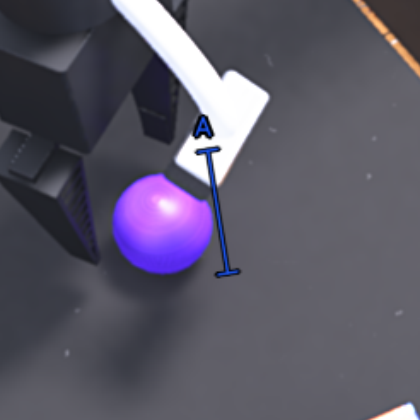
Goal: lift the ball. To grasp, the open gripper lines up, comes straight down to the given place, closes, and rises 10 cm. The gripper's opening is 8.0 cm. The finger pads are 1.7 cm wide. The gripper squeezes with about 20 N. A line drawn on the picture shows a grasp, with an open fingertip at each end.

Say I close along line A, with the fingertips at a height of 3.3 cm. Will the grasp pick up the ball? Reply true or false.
false
